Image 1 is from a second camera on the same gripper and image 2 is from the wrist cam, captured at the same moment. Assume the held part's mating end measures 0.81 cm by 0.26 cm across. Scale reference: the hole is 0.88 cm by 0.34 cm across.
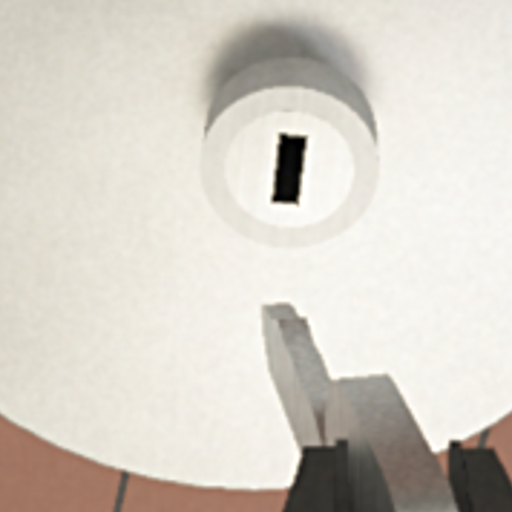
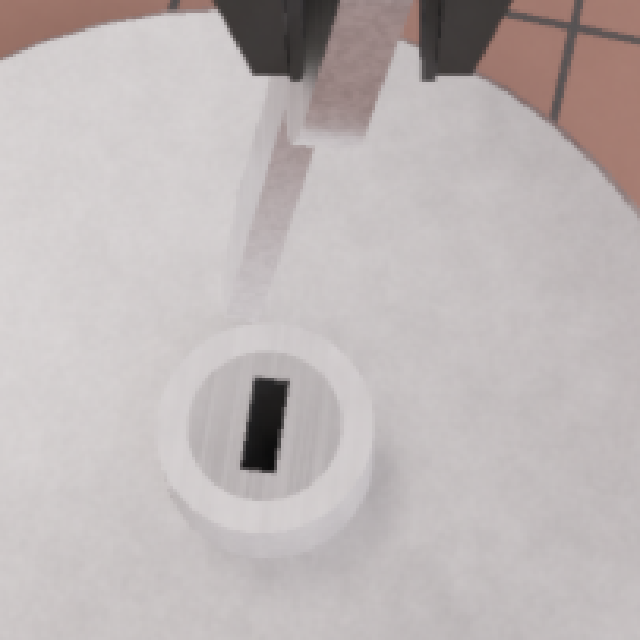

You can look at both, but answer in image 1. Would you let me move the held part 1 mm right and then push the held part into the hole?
No. Tilt the held part's rear end 11° left and 8° farther from the camera, pivoting on its tip. Turn it 7° clockwise, as seen from its rear end. Then make that move, and push it straight in.
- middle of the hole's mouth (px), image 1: (289, 169)
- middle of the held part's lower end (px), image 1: (274, 314)
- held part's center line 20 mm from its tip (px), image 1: (317, 414)
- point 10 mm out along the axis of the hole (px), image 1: (287, 212)
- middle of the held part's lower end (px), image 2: (237, 293)
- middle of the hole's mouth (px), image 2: (264, 424)
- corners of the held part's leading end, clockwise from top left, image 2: (220, 277), (254, 280), (253, 308), (219, 305)
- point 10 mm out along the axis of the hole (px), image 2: (259, 386)
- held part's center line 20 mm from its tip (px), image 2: (280, 145)
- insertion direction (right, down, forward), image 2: [0.01, 0.50, 0.87]
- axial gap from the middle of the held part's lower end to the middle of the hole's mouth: 30 mm
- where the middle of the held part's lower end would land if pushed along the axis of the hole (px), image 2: (257, 423)
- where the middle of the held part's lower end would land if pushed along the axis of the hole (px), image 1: (282, 169)

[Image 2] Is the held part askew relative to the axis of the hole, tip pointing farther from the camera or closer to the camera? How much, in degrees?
6° closer

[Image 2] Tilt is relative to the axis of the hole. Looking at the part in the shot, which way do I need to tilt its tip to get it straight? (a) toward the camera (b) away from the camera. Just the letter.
b

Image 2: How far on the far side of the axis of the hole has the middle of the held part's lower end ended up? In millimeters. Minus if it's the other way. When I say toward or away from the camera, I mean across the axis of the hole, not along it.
0
